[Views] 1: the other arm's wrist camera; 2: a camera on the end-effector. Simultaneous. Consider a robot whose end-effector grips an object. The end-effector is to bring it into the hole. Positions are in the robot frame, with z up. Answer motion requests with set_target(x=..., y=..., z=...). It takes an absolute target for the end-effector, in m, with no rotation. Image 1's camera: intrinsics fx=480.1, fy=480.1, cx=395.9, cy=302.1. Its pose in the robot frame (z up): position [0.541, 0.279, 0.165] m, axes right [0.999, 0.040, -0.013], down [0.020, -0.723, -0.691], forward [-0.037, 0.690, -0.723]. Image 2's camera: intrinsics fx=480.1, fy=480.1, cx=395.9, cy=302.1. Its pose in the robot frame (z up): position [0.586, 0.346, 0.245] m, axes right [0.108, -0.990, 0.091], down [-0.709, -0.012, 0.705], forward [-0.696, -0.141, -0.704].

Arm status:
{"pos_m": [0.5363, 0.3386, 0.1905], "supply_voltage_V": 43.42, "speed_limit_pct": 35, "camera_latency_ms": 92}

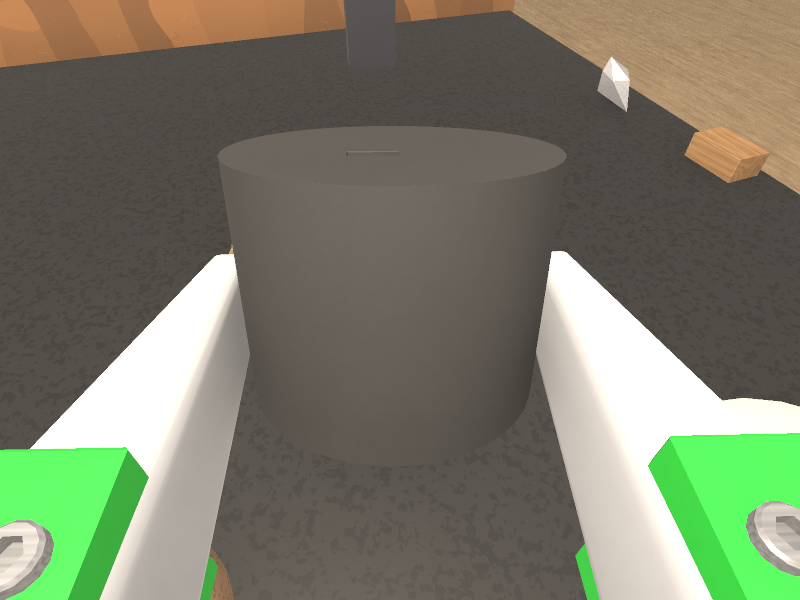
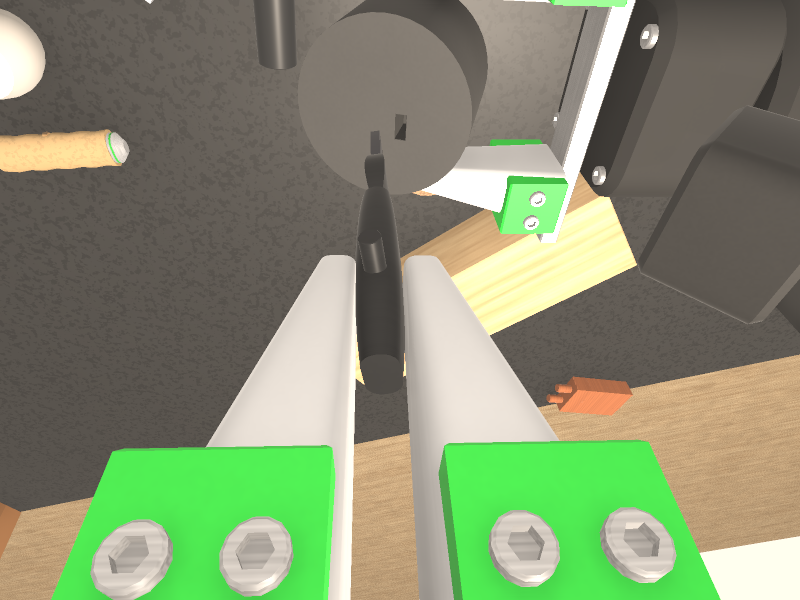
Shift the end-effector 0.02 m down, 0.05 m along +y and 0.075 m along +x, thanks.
set_target(x=0.6113, y=0.3886, z=0.1705)

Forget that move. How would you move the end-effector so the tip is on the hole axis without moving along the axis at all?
set_target(x=0.5365, y=0.3356, z=0.1915)
